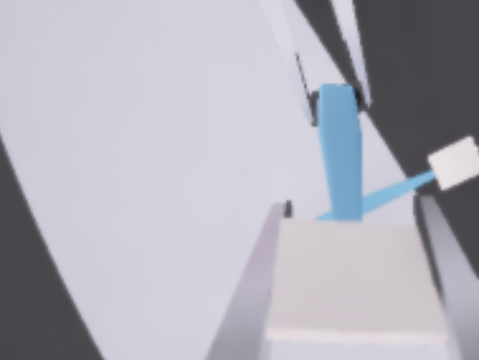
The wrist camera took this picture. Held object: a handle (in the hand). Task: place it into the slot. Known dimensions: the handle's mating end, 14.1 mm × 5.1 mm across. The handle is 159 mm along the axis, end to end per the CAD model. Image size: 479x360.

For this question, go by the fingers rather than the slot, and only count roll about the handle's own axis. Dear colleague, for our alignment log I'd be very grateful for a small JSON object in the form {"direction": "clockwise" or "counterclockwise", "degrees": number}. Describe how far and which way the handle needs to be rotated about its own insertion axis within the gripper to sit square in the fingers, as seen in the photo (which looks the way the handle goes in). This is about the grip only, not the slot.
{"direction": "counterclockwise", "degrees": 7}

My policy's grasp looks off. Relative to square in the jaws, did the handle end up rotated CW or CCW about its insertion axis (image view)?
CW

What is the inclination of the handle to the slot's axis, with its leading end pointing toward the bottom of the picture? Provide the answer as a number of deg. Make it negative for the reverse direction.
-21

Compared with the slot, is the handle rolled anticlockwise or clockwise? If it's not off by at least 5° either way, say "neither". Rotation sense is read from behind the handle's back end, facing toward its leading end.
Clockwise

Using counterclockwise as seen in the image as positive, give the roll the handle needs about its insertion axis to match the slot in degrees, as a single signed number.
18

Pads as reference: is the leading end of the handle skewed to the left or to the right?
Left

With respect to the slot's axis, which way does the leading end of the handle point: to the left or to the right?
Right

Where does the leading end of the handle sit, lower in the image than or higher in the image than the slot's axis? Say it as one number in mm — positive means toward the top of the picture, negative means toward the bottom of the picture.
+3.4

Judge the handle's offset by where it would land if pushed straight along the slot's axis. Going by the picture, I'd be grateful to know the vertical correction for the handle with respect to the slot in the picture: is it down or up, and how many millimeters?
Down, 3.4 mm

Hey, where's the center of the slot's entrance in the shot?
x=339, y=100

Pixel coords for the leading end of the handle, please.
x=335, y=87

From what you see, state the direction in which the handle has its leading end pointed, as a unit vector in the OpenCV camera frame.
[-0.01, -0.33, 0.95]

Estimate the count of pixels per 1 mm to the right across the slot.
2.2

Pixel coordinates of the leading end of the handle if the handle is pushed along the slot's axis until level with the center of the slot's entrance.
x=331, y=93

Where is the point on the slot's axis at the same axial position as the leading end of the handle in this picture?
x=345, y=96

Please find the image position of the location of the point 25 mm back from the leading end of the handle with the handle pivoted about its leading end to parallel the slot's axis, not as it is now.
x=342, y=80
